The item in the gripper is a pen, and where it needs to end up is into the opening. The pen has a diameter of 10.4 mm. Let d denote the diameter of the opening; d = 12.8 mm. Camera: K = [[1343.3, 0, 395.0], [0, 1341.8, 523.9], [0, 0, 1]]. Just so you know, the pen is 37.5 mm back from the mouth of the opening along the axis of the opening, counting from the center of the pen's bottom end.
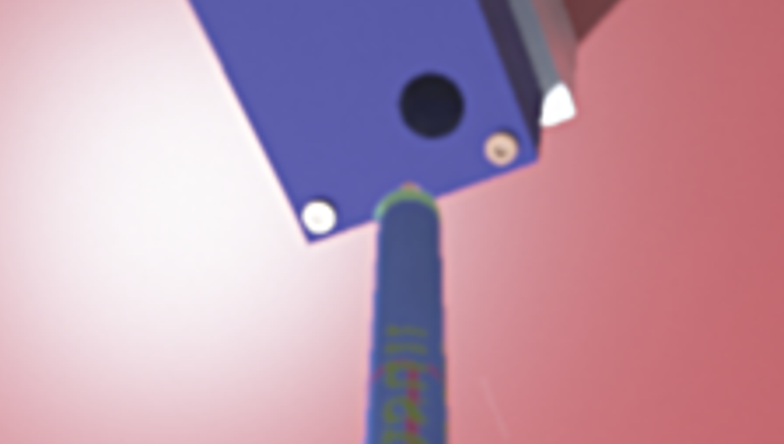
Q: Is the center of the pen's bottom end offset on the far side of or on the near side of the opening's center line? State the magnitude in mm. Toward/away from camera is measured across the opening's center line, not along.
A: 0.1 mm to the far side
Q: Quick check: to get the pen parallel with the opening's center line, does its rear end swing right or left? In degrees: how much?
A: 7° left
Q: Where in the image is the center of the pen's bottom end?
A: [409, 184]
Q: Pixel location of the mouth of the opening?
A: [431, 106]
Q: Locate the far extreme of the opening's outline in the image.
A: [421, 137]
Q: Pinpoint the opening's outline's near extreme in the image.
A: [442, 73]
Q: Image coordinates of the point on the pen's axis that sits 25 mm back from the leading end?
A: [408, 250]
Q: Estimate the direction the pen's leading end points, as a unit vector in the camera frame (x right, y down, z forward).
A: [0.01, -0.60, 0.80]
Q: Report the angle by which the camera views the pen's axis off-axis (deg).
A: 23
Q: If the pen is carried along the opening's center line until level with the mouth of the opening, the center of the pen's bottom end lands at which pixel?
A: [435, 108]
